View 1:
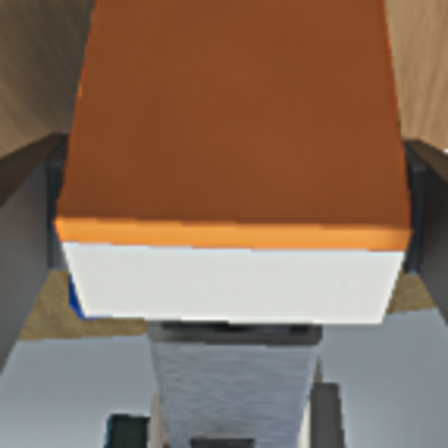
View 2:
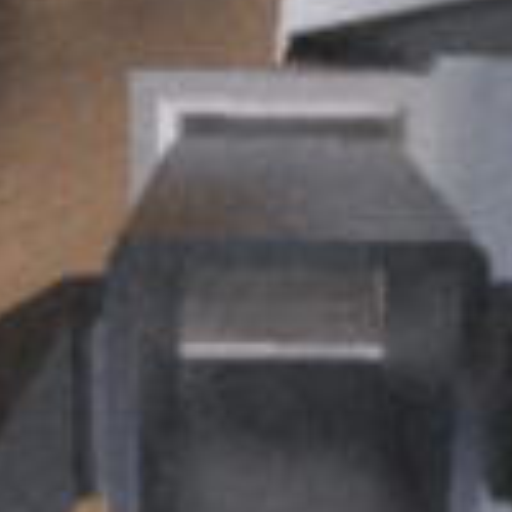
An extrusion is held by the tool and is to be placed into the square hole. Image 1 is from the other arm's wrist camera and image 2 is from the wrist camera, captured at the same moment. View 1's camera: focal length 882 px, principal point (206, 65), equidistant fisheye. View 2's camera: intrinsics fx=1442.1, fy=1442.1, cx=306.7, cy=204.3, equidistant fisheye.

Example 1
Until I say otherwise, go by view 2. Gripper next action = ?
It's lined up and straight, so slide it straight in.
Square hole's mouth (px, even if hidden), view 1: (236, 198)
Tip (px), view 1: (236, 268)
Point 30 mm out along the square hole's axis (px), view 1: (235, 286)
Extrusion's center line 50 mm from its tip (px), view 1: (235, 372)
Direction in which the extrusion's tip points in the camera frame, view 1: [-0.02, -0.67, -0.74]
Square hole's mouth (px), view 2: (281, 224)
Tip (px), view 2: (283, 258)
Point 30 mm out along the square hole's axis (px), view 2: (284, 268)
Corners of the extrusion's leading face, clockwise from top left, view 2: (163, 136), (407, 140), (400, 375), (163, 372)
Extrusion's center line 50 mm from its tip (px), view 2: (291, 366)
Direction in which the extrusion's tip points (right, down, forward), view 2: [-0.03, -0.16, 0.99]
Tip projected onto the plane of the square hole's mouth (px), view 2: (281, 226)
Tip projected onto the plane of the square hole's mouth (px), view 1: (237, 198)
